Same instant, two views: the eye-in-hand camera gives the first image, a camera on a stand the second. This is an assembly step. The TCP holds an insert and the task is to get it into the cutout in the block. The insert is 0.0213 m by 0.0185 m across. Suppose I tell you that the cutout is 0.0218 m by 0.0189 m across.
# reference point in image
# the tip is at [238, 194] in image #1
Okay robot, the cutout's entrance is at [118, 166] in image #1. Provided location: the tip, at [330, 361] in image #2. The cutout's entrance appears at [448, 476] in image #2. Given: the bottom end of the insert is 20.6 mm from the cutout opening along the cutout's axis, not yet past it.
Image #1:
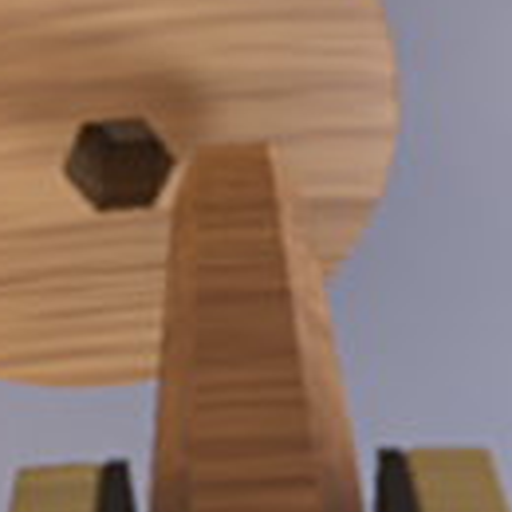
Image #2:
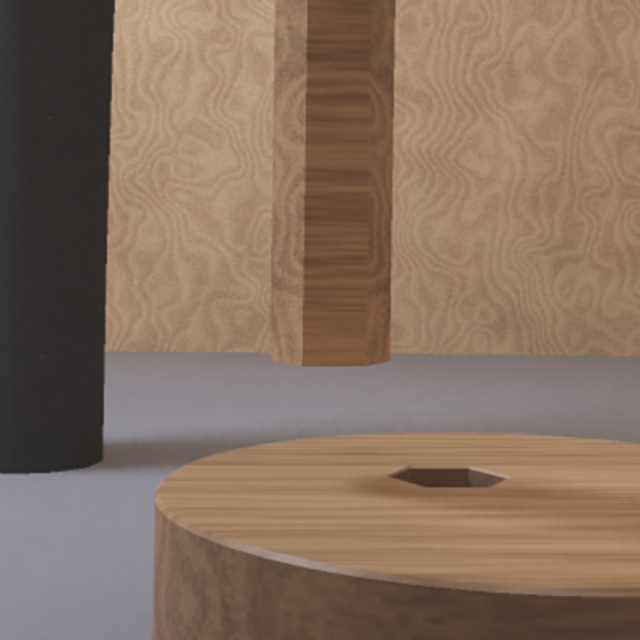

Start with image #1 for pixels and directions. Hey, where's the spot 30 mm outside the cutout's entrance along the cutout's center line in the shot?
[102, 232]

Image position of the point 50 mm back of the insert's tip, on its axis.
[247, 351]

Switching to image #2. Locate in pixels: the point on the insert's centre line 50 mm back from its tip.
[334, 79]

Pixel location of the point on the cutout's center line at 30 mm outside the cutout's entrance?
[451, 309]

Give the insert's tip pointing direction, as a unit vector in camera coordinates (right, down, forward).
[-0.01, 1.00, 0.01]

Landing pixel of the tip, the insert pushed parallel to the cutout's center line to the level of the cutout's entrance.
[328, 476]

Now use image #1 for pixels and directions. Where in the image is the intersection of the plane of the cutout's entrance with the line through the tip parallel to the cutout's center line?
[235, 153]

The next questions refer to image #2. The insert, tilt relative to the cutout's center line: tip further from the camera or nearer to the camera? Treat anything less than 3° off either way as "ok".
ok

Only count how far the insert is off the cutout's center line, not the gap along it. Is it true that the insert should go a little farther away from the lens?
Yes

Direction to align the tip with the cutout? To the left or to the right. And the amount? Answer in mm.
Right, 21 mm

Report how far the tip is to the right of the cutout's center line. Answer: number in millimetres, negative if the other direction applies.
-21
